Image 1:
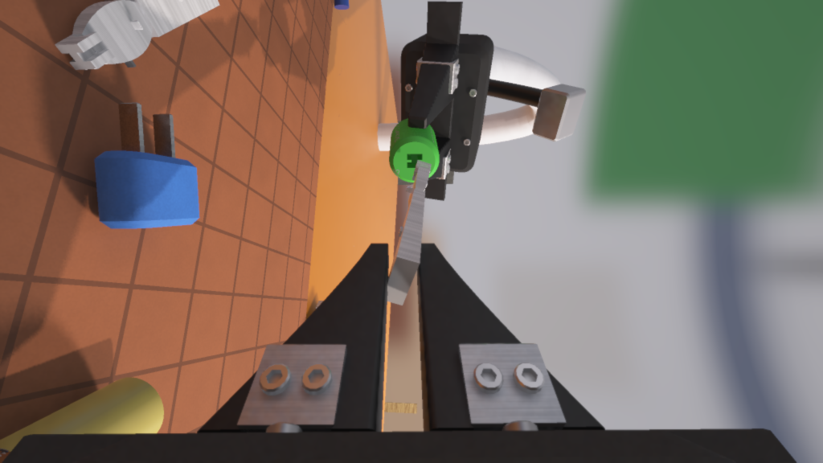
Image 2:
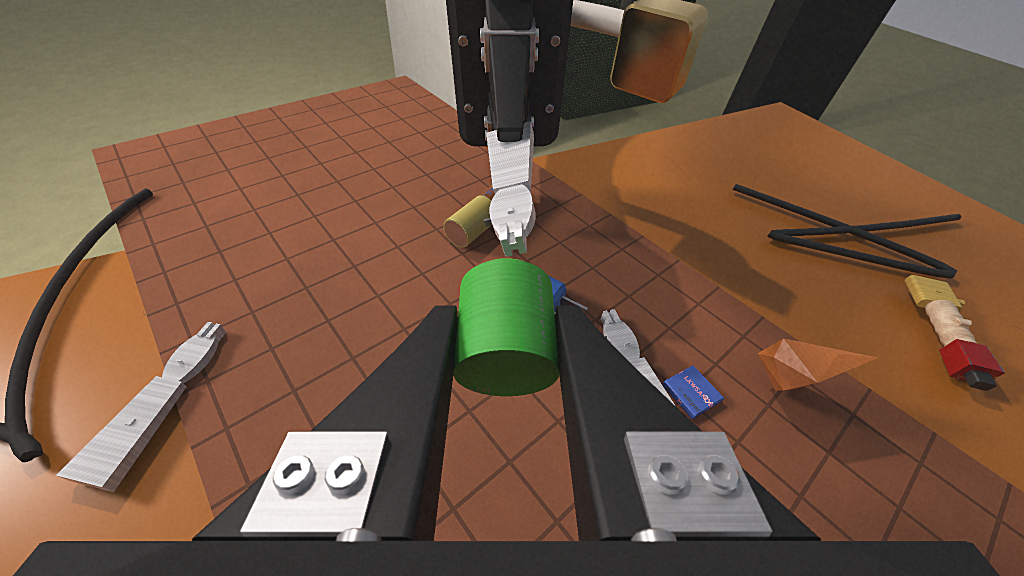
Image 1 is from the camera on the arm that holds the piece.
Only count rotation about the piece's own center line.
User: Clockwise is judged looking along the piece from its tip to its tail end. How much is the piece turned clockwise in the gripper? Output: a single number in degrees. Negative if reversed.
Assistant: -14.5
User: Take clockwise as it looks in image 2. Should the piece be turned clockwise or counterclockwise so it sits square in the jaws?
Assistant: Clockwise
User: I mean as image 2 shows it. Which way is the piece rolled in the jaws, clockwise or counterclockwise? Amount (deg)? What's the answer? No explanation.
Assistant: Counterclockwise, 14.5°
